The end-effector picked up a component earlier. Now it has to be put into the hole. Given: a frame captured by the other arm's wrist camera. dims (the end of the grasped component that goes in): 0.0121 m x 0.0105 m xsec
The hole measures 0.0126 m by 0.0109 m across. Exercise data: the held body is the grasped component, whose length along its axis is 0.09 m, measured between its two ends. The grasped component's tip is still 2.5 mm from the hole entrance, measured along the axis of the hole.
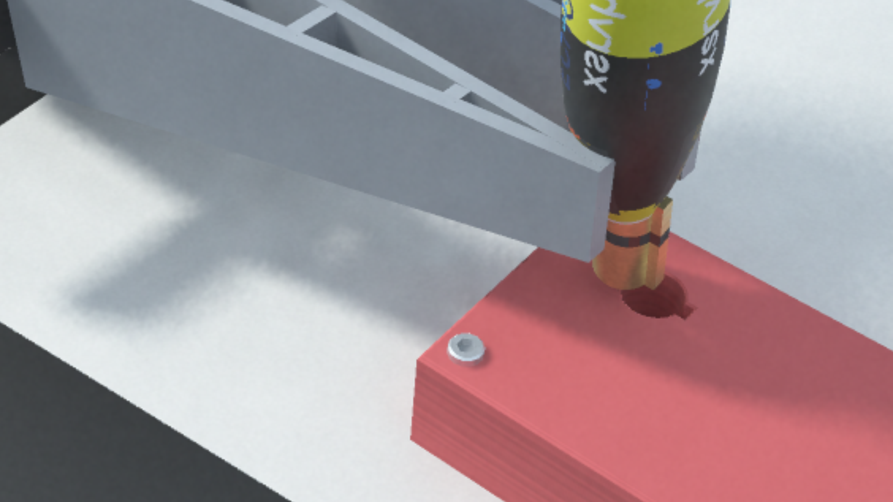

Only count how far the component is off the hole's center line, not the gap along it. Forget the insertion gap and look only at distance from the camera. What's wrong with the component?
Too far from the camera.
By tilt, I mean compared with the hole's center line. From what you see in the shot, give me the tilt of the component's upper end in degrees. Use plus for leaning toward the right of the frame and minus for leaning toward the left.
-4.5°
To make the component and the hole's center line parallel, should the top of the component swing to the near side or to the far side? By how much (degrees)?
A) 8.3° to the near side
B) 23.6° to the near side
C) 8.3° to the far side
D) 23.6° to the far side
C
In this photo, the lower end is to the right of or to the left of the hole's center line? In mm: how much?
Left, 5.7 mm
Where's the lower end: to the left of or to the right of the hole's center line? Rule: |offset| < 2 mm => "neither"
Left
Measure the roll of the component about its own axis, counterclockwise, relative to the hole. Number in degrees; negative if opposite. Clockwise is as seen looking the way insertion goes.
-1.4
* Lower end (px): (624, 266)
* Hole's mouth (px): (653, 292)
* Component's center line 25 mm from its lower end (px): (632, 165)
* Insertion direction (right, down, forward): [-0.07, 0.71, 0.70]
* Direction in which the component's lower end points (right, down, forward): [0.05, 0.62, 0.78]
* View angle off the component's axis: 38.2°
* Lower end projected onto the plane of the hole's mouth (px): (621, 276)
